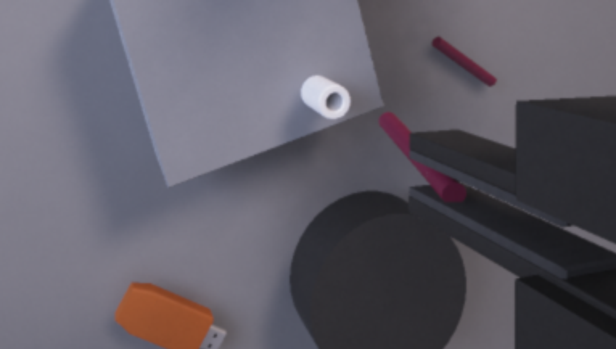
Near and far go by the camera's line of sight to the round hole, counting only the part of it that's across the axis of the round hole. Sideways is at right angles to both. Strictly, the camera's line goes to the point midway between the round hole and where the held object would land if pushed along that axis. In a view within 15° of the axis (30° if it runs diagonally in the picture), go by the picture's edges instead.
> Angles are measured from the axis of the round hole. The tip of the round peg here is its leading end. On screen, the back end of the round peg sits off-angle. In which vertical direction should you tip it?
Up

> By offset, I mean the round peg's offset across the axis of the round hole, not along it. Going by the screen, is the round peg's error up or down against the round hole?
The error is up on the screen.

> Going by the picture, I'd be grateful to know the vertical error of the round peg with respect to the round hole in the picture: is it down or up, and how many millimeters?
Up, 2 mm

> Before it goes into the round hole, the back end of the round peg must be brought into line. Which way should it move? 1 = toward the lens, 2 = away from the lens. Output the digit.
2
